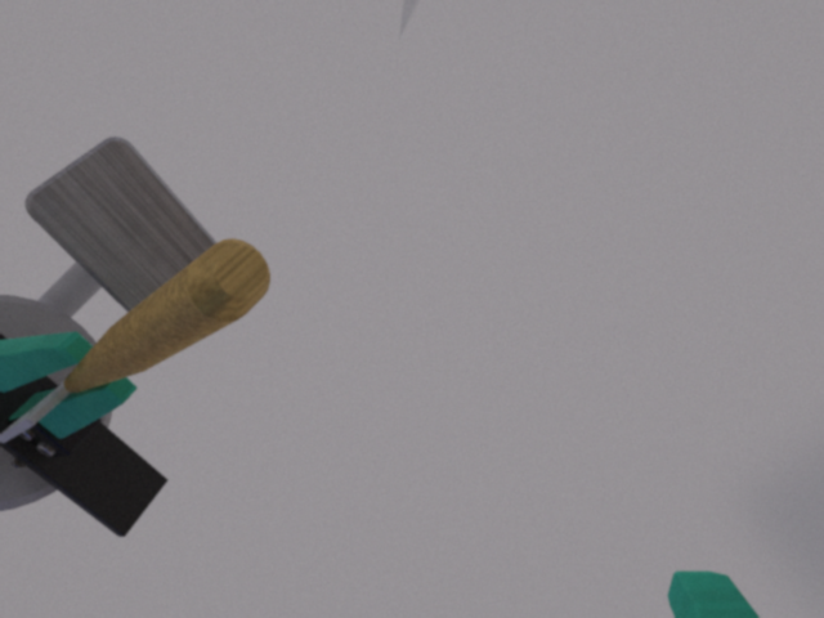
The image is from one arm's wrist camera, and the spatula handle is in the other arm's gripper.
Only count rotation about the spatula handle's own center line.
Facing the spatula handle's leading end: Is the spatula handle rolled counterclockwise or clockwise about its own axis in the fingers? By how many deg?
3 degrees clockwise

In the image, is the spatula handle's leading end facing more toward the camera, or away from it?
Toward

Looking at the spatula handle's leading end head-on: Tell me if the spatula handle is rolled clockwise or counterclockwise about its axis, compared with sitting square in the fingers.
Clockwise

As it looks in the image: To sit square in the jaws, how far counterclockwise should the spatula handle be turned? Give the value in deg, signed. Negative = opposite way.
3

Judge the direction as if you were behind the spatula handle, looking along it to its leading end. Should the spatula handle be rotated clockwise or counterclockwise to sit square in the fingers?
Clockwise
